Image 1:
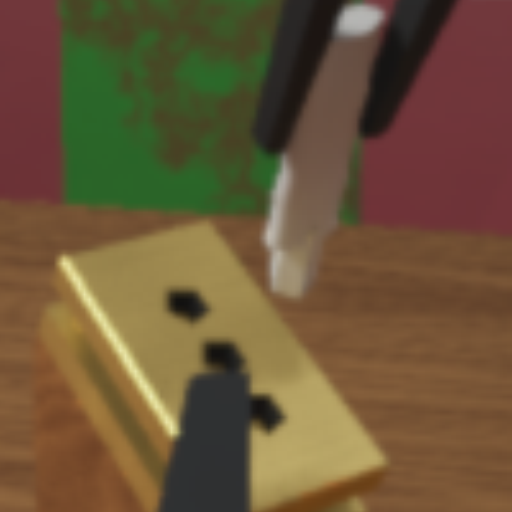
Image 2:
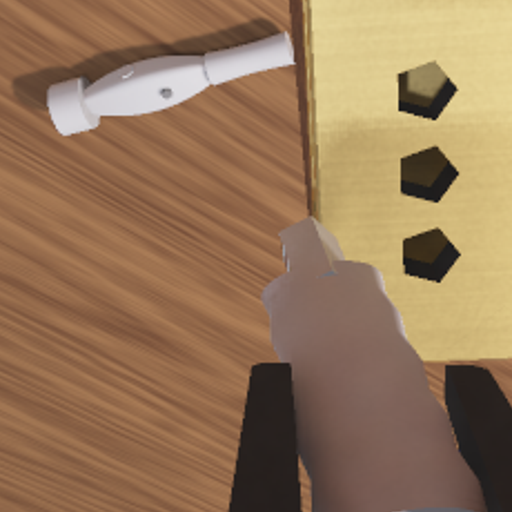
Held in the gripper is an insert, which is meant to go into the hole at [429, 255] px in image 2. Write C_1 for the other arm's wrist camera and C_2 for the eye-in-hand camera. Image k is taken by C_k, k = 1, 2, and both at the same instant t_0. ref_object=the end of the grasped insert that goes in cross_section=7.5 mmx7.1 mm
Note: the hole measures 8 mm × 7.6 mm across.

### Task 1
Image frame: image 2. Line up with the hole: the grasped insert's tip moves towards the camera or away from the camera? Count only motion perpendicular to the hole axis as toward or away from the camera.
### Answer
Away

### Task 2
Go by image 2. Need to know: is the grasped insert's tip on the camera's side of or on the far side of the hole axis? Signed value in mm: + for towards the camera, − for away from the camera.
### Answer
8.0

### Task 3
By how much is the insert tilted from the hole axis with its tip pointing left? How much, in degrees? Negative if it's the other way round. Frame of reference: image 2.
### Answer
5

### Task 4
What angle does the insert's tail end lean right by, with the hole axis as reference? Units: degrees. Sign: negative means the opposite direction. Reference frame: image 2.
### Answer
5

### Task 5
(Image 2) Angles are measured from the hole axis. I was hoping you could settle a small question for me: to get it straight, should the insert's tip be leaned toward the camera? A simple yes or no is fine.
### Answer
No

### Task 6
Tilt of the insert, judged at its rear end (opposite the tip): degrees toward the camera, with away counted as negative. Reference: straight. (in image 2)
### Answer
-5°
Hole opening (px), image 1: [186, 304]
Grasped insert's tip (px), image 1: [290, 283]
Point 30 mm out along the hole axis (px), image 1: [235, 169]
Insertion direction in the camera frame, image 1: [-0.24, 0.82, 0.53]
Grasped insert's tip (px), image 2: [305, 242]
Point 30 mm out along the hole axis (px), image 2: [475, 371]
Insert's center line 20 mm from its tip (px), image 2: [334, 324]
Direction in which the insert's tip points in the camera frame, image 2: [-0.05, -0.29, 0.95]
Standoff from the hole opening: 4.6 mm
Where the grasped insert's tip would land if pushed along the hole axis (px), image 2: [304, 228]
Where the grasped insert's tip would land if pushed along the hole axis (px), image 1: [282, 302]
